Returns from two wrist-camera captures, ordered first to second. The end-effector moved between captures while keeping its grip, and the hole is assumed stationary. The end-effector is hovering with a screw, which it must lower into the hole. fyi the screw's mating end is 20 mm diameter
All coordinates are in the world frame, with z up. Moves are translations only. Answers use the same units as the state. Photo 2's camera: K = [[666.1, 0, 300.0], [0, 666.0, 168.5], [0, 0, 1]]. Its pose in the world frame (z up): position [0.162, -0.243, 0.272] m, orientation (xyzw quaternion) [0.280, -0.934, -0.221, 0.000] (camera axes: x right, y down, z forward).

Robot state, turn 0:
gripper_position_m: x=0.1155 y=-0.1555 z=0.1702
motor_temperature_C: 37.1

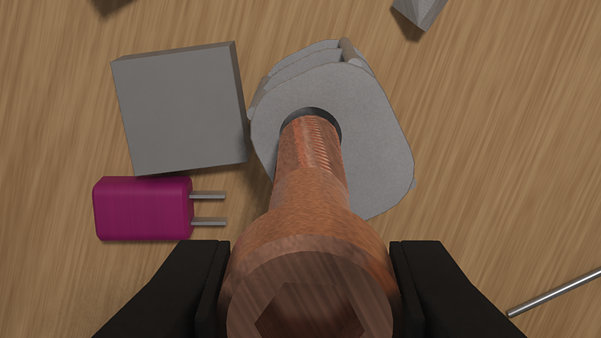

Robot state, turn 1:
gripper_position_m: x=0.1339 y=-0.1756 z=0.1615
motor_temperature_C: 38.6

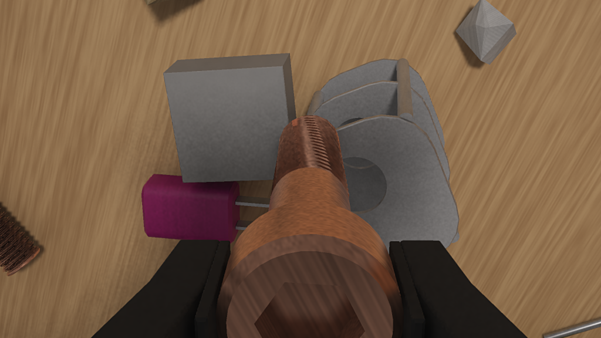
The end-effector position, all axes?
x=0.1339 y=-0.1756 z=0.1615
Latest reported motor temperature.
38.6 C
